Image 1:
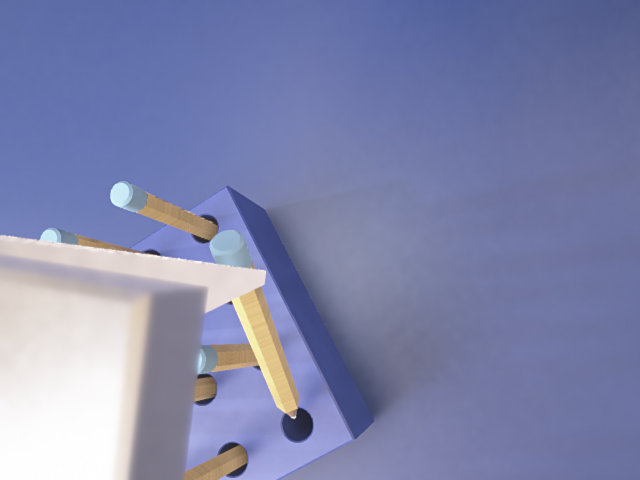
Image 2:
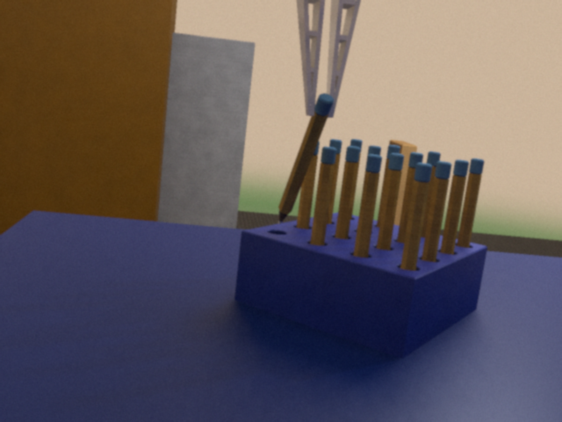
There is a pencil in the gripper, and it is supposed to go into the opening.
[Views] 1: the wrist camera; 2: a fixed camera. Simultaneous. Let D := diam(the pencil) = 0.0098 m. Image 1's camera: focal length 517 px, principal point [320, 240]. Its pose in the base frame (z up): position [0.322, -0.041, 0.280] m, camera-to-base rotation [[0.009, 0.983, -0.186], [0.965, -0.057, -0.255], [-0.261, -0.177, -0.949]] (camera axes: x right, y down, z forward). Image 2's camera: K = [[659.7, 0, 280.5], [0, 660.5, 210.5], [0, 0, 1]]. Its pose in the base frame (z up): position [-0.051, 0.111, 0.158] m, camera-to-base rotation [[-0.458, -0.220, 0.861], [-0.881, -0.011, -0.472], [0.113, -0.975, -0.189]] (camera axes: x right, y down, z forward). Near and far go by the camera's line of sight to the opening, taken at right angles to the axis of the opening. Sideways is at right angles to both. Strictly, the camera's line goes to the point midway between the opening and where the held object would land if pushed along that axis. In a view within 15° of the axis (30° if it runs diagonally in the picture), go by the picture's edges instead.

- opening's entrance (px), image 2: [277, 232]
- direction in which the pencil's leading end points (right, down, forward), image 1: [0.13, 0.68, 0.72]
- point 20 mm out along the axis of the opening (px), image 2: [280, 205]

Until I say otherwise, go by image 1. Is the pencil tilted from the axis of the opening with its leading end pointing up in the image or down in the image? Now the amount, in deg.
down, 26°

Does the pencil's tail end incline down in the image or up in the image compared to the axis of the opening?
up
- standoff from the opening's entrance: 7 mm
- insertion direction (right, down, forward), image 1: [0.26, 0.18, 0.95]

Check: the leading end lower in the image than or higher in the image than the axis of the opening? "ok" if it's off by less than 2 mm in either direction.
higher
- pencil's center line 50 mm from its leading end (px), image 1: [271, 357]
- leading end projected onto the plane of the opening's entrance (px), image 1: [299, 415]
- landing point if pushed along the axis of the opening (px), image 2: [278, 233]
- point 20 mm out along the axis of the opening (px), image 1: [282, 432]
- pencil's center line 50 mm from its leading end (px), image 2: [298, 172]
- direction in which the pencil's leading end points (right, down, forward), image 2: [-0.26, 0.70, 0.67]
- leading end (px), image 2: [279, 223]
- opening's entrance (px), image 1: [297, 424]

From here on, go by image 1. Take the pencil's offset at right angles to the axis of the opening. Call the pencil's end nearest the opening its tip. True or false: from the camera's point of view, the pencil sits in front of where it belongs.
True

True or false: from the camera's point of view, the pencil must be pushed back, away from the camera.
True
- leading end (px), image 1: [294, 417]

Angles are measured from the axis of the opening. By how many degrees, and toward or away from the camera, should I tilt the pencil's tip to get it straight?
21 degrees, toward the camera.

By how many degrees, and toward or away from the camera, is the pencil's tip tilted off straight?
21 degrees, away from the camera.
